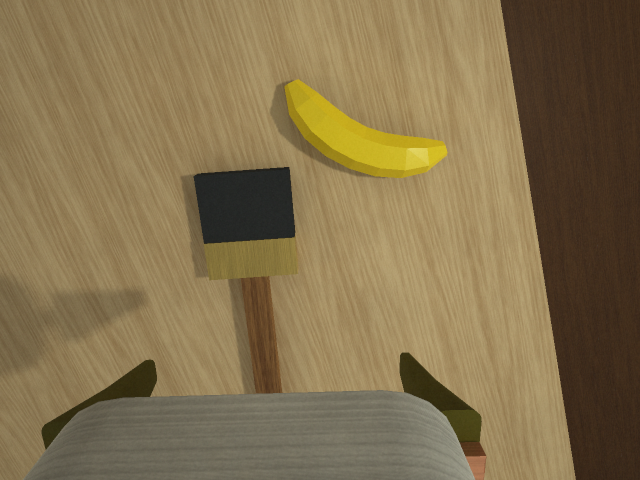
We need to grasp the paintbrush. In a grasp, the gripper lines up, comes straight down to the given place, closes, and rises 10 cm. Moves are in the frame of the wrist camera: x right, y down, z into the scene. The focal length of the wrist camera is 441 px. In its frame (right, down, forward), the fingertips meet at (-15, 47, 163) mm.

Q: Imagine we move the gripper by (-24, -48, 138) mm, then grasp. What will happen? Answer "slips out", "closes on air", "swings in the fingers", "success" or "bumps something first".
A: success
